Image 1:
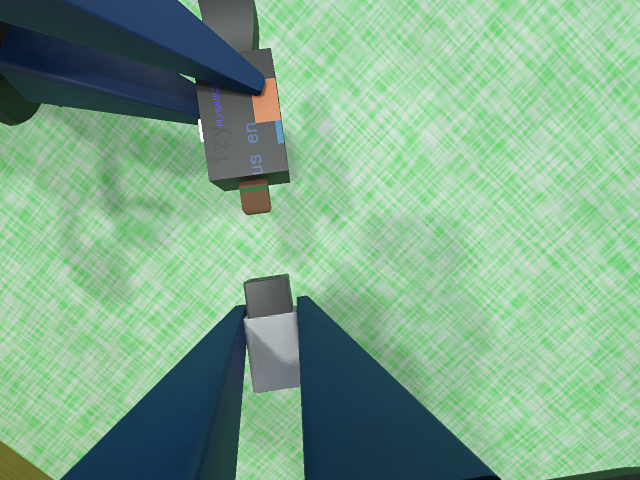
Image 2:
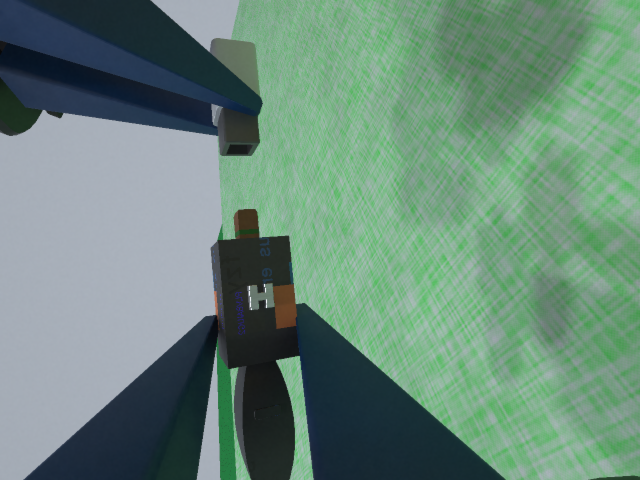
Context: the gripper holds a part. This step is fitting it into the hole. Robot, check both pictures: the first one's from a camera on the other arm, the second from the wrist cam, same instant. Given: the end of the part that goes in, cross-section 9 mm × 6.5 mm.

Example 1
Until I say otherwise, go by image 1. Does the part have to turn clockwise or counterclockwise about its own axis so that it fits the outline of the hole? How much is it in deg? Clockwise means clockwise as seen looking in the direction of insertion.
0°
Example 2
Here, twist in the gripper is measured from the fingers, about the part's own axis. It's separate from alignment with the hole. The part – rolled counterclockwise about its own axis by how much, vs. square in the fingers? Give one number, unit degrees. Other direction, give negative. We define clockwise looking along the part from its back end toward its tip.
-17
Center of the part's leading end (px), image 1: [257, 213]
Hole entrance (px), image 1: [266, 277]
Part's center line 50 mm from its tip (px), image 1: [237, 64]
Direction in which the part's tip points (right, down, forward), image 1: [0.14, 0.99, -0.01]
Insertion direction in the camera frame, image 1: [0.14, 0.99, -0.01]
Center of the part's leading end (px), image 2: [244, 211]
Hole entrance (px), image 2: [239, 149]
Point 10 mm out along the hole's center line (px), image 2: [241, 177]
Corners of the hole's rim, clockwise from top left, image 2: [230, 144], [253, 144], [247, 154], [226, 154]
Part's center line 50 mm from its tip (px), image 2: [258, 360]
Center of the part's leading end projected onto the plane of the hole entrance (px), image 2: [239, 149]
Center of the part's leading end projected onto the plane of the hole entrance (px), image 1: [266, 277]
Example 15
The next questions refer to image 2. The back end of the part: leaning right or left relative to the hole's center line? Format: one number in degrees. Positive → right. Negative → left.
0
